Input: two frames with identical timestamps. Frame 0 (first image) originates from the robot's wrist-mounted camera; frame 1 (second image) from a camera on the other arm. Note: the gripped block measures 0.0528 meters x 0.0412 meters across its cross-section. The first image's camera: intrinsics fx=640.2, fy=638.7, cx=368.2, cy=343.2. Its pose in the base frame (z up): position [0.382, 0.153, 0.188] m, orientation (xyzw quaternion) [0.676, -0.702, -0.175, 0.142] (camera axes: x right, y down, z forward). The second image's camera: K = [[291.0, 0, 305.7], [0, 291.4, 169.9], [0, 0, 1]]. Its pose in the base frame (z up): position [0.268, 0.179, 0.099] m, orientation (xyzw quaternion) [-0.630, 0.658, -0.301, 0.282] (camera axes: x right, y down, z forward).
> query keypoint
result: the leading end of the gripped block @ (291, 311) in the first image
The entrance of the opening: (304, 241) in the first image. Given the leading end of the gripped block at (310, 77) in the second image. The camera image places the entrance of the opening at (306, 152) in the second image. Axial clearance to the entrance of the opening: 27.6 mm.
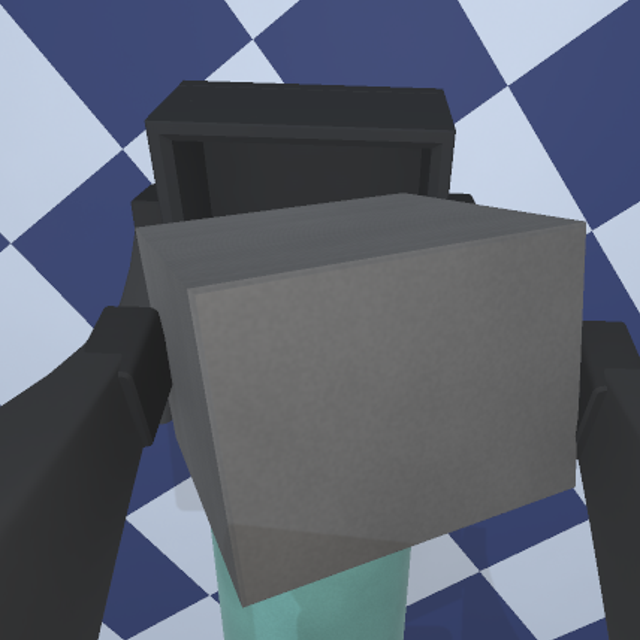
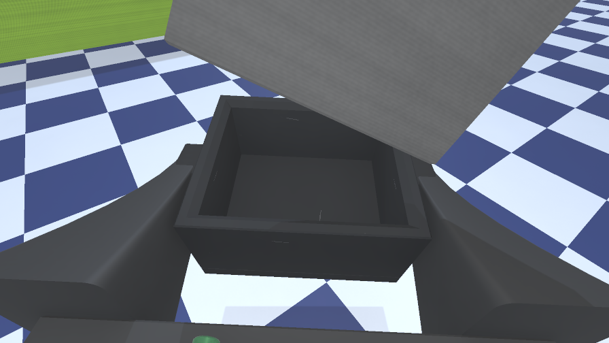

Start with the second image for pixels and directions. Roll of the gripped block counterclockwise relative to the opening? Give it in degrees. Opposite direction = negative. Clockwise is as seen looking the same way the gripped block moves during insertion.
2
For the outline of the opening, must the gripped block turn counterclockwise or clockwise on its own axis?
Clockwise
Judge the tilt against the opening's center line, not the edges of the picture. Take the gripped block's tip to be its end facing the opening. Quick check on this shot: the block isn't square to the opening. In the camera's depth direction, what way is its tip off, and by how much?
Toward the camera, 19°
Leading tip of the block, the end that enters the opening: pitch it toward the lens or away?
Away
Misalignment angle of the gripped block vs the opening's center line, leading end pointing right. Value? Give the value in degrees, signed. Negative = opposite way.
-25
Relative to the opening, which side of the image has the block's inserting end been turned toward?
Left
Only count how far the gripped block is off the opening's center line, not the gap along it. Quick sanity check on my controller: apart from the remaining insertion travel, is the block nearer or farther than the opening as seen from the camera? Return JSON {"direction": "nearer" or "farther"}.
{"direction": "nearer"}
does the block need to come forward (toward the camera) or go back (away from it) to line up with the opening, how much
back, 2 mm
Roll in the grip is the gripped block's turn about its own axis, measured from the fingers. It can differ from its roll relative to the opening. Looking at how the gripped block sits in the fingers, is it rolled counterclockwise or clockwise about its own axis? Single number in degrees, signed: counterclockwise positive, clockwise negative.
6
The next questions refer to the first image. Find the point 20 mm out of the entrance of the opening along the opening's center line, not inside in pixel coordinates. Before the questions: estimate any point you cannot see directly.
(295, 285)
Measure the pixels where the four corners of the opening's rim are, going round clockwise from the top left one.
(169, 143), (432, 152), (417, 324), (196, 317)
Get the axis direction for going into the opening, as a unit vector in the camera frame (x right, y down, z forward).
[0.01, -0.59, 0.81]
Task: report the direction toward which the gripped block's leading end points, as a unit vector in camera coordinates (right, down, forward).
[-0.42, -0.28, 0.87]
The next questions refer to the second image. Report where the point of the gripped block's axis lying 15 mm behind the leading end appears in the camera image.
(343, 12)
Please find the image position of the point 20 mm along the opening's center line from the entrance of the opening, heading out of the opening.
(309, 100)
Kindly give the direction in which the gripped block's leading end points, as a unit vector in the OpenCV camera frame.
[-0.46, 0.75, 0.48]
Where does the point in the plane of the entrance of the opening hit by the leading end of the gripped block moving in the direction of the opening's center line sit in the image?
(306, 156)
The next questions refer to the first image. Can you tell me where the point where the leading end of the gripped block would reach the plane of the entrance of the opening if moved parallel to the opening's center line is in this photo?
(304, 247)
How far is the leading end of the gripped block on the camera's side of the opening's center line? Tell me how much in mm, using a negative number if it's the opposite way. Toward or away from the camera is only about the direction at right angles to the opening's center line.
-2
